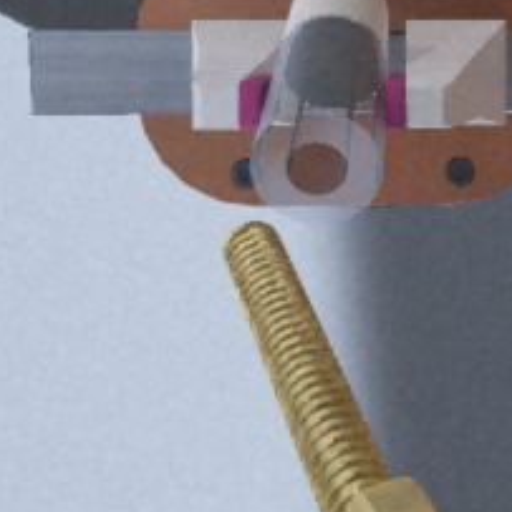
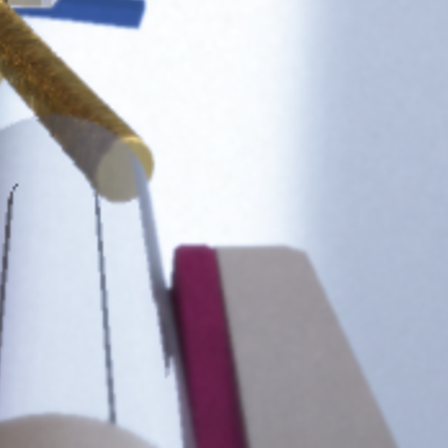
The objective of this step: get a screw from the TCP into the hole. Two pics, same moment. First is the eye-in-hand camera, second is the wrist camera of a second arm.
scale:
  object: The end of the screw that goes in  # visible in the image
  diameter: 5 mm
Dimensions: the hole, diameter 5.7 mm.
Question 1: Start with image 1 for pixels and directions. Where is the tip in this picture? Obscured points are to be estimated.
[250, 243]

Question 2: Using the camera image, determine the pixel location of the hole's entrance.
[317, 169]

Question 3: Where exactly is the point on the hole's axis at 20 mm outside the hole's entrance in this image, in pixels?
[296, 302]

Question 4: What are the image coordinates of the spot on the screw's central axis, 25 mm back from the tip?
[338, 452]

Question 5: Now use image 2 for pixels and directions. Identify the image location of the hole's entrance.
[53, 210]

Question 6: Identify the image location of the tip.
[125, 171]

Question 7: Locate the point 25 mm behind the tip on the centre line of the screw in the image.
[15, 49]

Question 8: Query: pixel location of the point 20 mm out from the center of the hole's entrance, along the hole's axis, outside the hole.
[54, 73]

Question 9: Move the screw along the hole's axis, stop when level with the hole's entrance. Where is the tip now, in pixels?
[135, 244]

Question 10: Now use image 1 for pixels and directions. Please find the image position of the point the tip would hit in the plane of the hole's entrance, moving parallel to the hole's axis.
[263, 190]

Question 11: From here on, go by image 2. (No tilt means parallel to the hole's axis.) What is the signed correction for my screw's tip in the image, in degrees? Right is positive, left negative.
-21°

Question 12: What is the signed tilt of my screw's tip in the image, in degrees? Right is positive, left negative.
21°

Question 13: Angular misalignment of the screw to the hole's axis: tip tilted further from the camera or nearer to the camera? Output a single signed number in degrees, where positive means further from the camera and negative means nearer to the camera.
0

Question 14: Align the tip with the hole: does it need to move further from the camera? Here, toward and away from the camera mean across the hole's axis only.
No

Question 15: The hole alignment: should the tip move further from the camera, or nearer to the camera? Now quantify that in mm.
Nearer, 2.6 mm

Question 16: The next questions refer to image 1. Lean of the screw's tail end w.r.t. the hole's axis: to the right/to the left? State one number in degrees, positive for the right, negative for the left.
20
